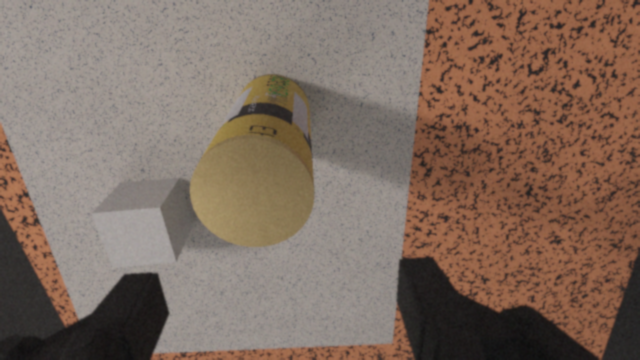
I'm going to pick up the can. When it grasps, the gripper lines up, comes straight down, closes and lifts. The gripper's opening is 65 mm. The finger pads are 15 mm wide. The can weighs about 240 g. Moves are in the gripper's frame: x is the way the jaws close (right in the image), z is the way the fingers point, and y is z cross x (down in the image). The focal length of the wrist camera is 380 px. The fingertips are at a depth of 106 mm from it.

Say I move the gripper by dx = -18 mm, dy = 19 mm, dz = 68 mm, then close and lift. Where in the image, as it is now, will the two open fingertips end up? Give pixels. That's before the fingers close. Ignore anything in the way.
[181, 221] and [322, 213]

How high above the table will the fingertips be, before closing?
128 mm

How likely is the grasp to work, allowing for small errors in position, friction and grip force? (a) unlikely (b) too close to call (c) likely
c
